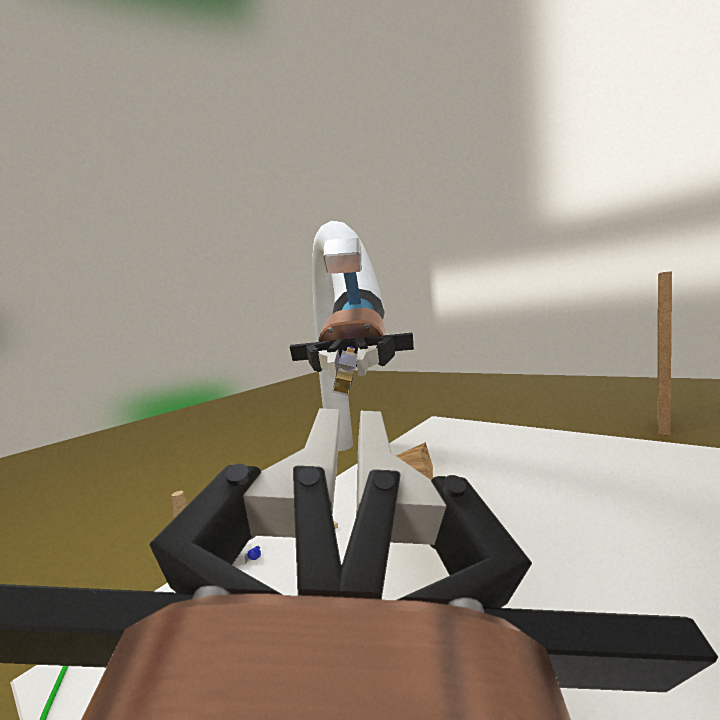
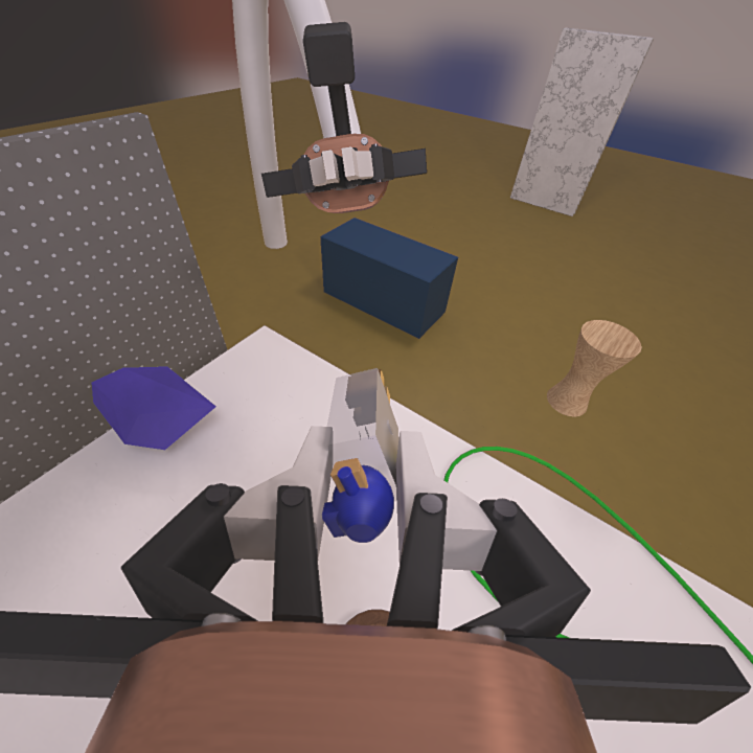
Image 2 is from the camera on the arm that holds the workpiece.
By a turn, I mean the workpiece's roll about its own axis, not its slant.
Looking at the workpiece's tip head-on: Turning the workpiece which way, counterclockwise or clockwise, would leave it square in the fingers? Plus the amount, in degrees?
counterclockwise, 20°

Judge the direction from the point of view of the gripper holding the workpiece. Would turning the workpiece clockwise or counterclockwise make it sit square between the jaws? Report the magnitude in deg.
clockwise, 20°

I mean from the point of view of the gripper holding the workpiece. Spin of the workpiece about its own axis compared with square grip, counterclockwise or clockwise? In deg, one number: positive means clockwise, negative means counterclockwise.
-20

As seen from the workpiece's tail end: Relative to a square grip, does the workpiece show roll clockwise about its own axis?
no
